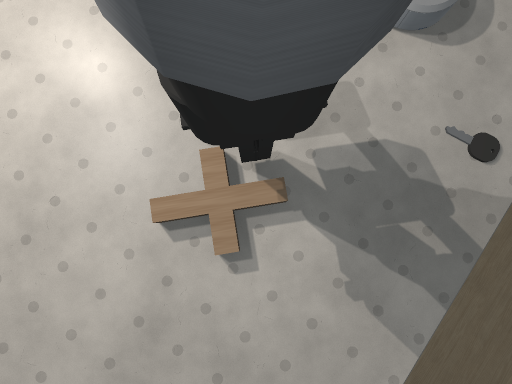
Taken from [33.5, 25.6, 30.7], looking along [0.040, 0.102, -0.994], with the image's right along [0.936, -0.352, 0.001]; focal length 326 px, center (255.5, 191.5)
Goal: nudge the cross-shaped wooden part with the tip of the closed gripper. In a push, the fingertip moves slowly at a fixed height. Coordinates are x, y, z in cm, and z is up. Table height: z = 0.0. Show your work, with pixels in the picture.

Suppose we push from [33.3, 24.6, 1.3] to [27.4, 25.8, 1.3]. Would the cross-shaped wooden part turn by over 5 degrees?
Center of mass: [220, 200]
Path: [257, 239] to [191, 250]
Looking along the push, its line passes 4.0 cm left of the center of mass.
Pushing on the left turns it clockwise.
Answer: Yes.
